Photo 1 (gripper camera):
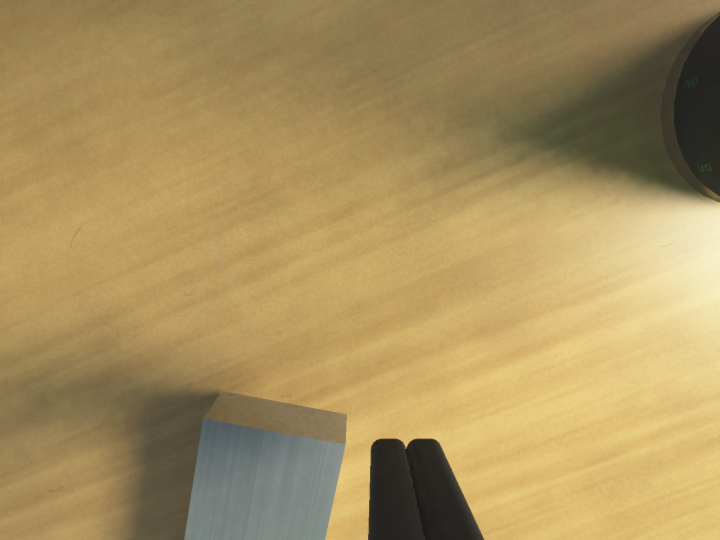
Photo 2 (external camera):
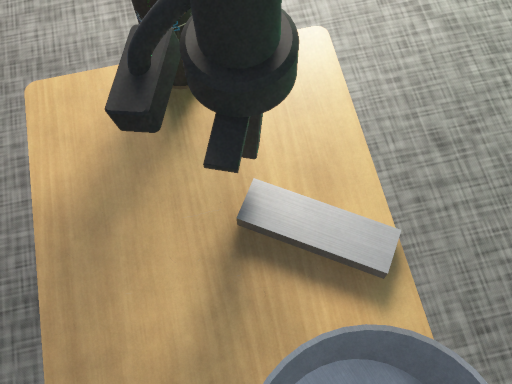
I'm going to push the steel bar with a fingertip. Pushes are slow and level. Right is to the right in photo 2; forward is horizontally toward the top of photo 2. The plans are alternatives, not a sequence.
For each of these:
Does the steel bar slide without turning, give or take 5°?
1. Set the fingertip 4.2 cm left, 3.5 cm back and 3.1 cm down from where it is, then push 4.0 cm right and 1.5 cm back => Yes
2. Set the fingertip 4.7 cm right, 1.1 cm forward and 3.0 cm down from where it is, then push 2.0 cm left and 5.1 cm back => No
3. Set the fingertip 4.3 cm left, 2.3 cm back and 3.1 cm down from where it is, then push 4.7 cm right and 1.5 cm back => Yes
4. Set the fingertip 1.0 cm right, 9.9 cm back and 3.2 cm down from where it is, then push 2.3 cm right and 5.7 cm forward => No
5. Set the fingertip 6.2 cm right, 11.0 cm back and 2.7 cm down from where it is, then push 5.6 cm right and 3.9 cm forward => No
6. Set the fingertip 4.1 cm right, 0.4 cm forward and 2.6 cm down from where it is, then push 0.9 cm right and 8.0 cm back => No
